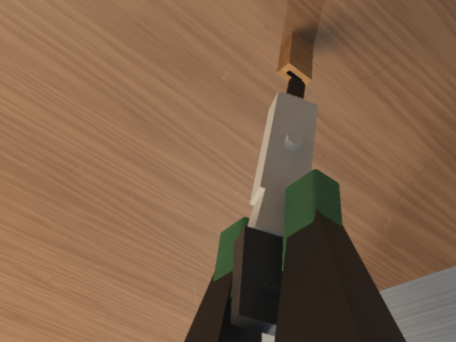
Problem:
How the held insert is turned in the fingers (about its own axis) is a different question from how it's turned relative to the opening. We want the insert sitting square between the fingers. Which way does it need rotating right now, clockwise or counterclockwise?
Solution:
It needs rotating clockwise, by 22°.
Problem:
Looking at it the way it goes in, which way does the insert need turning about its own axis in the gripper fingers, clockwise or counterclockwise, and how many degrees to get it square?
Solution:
22° clockwise
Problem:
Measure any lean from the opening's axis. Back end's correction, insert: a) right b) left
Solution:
a
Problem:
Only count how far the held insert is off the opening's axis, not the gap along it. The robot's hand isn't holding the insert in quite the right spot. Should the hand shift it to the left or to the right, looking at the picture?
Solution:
It should shift it to the left.
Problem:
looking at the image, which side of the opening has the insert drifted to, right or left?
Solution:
right
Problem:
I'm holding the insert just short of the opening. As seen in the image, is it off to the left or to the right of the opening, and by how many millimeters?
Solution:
To the right, 1 mm
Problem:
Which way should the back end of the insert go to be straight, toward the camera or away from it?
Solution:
Toward the camera, by 3°.
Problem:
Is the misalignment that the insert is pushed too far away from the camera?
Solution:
No
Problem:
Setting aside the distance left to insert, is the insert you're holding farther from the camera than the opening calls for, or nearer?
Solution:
Nearer
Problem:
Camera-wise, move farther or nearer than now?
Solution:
Farther
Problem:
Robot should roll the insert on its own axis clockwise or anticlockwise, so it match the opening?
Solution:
clockwise
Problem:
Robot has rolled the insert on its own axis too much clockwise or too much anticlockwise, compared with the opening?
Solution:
anticlockwise
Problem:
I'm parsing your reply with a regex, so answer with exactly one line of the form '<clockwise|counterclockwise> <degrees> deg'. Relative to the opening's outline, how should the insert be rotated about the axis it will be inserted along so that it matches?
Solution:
clockwise 22 deg
